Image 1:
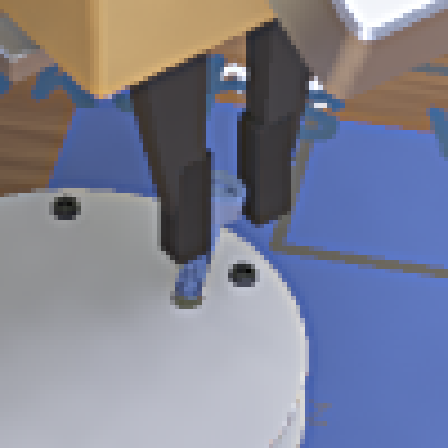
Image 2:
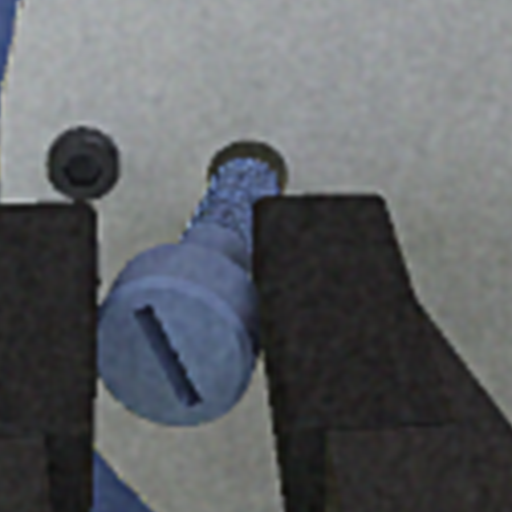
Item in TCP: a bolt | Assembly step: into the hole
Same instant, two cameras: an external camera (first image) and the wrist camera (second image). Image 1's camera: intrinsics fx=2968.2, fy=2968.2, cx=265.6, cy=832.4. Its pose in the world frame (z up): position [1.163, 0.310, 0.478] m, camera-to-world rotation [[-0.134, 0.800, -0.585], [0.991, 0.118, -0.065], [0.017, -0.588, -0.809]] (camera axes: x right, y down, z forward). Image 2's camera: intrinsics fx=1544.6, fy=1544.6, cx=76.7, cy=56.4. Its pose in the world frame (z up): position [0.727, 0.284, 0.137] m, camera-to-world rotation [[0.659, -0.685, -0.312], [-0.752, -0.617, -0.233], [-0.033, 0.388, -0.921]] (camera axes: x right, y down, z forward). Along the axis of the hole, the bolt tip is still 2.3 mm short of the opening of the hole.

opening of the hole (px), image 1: [186, 297]

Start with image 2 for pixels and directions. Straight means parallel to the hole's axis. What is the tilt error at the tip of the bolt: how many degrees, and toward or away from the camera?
6.6° away from the camera
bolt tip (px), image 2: [246, 189]
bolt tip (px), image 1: [187, 289]
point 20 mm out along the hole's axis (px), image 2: [265, 301]
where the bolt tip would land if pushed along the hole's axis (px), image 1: [187, 297]
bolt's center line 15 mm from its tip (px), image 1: [204, 236]
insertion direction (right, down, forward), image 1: [-0.02, 0.59, 0.81]

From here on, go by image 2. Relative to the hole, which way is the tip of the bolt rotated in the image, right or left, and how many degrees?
Right, 13.5 degrees
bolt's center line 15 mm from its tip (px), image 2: [210, 265]
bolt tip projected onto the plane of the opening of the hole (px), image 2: [244, 176]
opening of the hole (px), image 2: [247, 176]
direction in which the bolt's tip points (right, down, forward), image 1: [-0.26, 0.63, 0.73]
